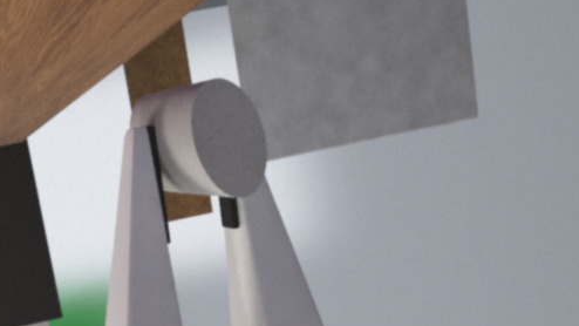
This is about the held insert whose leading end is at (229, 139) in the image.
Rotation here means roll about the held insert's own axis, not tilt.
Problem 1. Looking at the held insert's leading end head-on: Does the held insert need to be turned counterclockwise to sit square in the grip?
no

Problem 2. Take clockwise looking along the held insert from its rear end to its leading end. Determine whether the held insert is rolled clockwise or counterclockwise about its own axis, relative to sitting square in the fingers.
clockwise

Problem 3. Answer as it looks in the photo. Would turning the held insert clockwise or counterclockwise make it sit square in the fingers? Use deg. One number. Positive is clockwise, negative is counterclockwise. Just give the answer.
13
